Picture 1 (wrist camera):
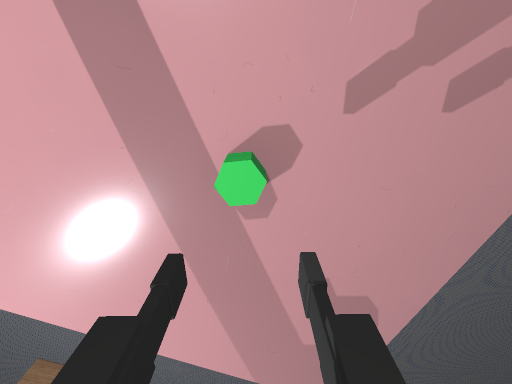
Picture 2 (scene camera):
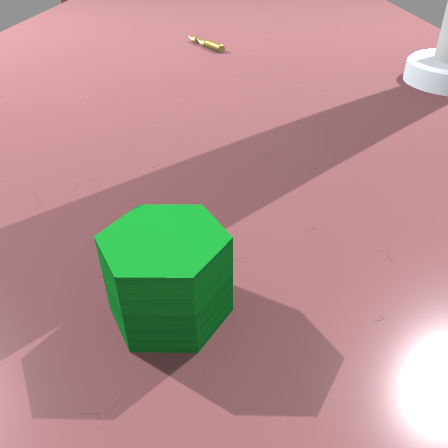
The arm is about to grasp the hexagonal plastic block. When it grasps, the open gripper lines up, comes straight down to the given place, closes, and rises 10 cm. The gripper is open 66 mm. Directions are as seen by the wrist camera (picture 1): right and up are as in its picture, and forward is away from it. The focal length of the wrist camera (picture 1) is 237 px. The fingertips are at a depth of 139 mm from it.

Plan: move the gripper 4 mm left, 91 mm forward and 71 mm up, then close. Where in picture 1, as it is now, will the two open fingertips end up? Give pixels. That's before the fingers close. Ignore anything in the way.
(209, 165) and (277, 164)

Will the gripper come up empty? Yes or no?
No
